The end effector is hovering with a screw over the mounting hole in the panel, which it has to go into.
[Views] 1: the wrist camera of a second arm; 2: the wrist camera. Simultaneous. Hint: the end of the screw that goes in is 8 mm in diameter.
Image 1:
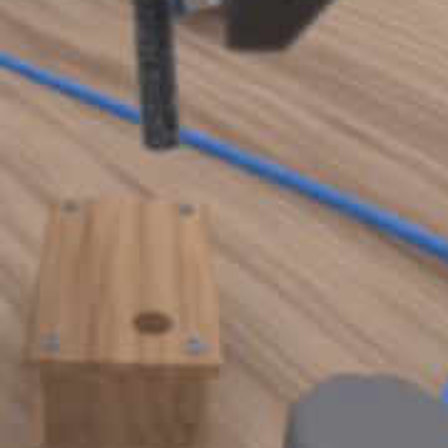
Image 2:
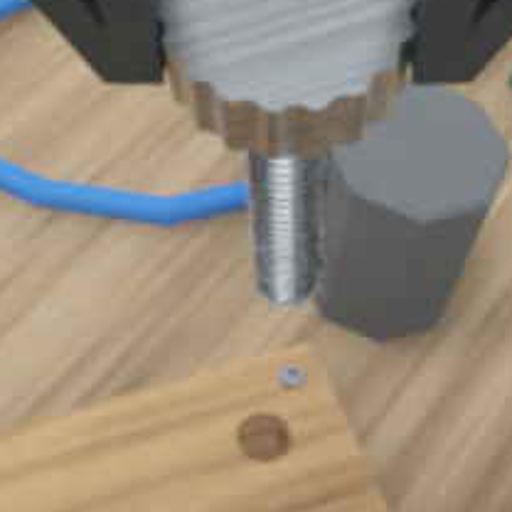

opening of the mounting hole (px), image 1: (152, 323)
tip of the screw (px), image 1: (160, 146)
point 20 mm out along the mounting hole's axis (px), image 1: (155, 242)
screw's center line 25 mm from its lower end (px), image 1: (152, 16)
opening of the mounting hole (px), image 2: (264, 437)
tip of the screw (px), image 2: (287, 279)
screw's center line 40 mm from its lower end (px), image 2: (286, 19)
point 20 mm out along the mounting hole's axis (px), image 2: (276, 371)
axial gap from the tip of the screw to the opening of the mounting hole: 0.0408 m
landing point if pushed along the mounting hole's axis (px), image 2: (258, 436)
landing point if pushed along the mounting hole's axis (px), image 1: (154, 321)
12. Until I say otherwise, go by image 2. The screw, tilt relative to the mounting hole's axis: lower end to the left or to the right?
right
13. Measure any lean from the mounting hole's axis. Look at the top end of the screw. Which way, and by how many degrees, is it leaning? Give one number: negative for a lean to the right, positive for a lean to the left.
+5°
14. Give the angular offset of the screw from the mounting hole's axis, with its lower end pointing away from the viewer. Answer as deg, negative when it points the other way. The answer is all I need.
9
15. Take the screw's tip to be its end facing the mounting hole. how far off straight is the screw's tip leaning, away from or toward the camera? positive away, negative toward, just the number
+9°
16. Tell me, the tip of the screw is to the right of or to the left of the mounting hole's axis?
left
